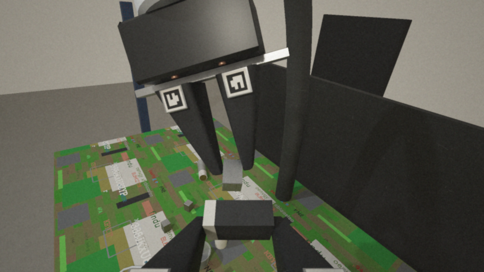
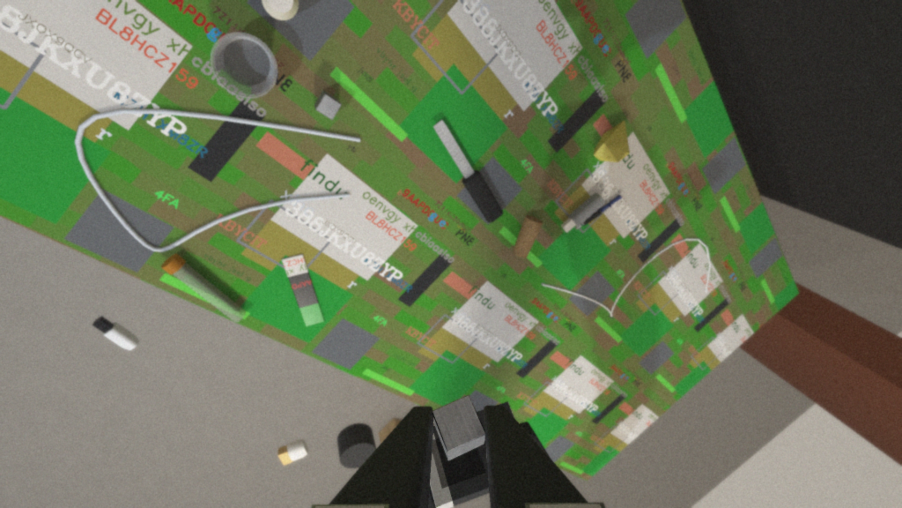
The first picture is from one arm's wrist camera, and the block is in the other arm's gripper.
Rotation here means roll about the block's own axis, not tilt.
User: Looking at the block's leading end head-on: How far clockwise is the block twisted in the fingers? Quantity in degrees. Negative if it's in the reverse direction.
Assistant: 22.8

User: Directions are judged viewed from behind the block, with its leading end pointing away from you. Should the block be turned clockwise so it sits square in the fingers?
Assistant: Yes

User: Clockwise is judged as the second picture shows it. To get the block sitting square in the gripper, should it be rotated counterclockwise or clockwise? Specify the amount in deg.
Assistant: Clockwise, 22.8 degrees

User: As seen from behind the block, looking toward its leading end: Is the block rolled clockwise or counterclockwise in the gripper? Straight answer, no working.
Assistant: Counterclockwise
